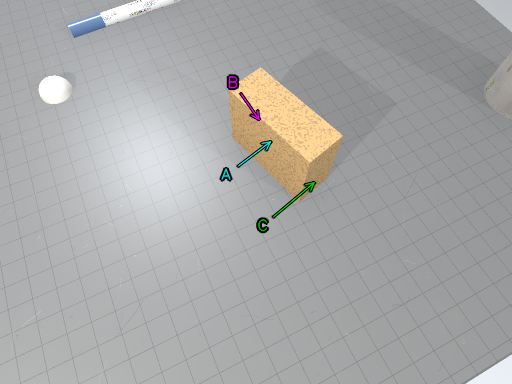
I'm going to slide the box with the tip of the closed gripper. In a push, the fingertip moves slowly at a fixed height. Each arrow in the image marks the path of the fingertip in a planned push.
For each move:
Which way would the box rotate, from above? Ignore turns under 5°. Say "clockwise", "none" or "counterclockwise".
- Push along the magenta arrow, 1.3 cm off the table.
none
